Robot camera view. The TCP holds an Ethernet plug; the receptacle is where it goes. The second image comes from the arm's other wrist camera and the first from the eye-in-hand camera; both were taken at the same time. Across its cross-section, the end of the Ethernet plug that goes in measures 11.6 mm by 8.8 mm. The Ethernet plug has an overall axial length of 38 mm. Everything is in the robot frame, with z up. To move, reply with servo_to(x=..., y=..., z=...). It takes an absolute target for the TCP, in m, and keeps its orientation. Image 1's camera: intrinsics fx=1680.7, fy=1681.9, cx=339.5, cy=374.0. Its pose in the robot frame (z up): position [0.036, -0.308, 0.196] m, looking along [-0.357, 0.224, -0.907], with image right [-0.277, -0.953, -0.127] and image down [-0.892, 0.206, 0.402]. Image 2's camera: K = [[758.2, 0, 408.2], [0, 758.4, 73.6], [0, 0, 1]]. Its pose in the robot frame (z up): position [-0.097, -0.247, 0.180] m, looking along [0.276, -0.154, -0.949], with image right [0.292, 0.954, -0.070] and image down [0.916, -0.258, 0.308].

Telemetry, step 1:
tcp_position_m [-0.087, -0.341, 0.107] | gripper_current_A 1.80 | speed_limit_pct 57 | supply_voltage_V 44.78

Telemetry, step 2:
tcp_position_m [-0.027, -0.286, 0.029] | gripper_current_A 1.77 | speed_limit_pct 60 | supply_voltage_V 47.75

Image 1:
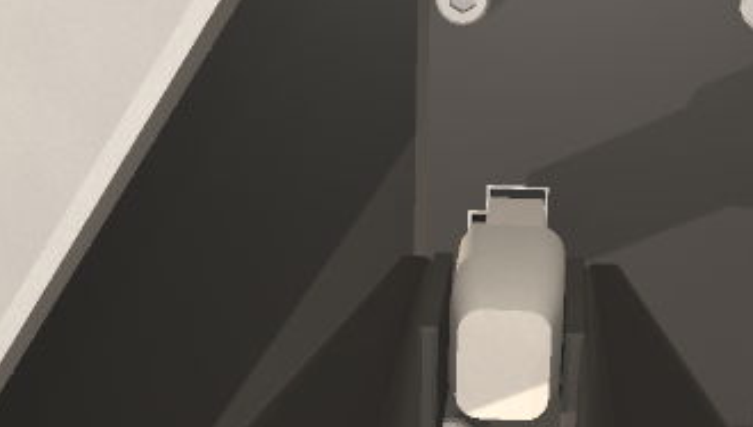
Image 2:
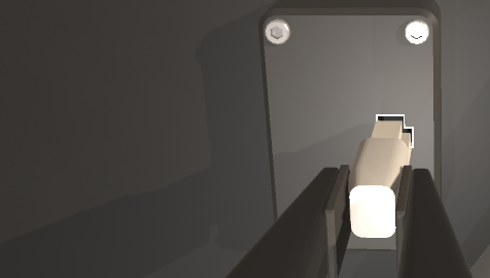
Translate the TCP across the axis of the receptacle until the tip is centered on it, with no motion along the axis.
servo_to(x=-0.027, y=-0.286, z=0.029)
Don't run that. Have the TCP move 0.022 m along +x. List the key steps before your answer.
Now at [-0.027, -0.286, 0.029]
Move by [0.022, 0.000, 0.000]
x: -0.027 + 0.022 = -0.005
y: -0.286 + 0.000 = -0.286
z: 0.029 + 0.000 = 0.029
Final answer: servo_to(x=-0.005, y=-0.286, z=0.029)
